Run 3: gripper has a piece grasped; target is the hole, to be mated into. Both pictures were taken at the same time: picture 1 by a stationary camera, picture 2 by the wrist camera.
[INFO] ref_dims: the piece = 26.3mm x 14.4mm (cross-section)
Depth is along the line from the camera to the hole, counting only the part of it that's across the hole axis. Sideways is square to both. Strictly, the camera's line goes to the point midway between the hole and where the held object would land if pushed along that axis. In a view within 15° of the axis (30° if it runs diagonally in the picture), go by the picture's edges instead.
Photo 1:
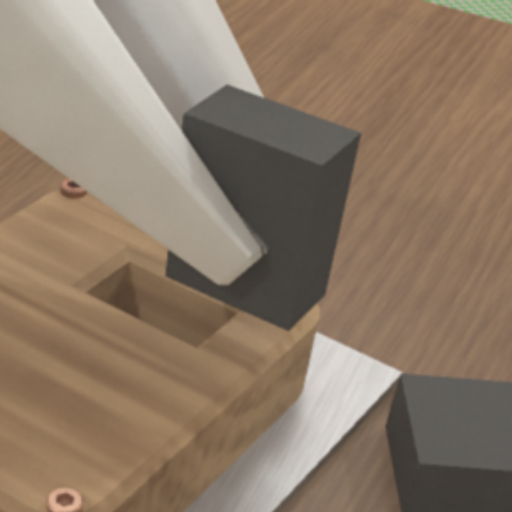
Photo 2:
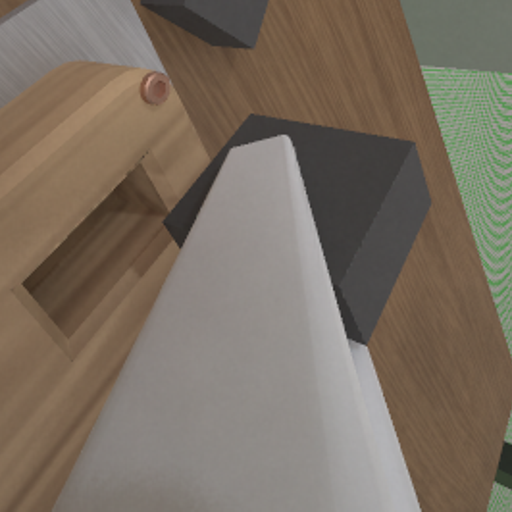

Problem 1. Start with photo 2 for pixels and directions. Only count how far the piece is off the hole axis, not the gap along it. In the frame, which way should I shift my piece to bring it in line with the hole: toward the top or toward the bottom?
bottom

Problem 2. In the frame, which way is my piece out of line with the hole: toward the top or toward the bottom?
top

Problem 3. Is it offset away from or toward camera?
Away

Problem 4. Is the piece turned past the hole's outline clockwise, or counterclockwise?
counterclockwise

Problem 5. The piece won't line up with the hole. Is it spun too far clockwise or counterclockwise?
It's spun 2° too far counterclockwise.

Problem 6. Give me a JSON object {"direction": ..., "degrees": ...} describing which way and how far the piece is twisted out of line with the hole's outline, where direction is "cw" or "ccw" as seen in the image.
{"direction": "ccw", "degrees": 2}
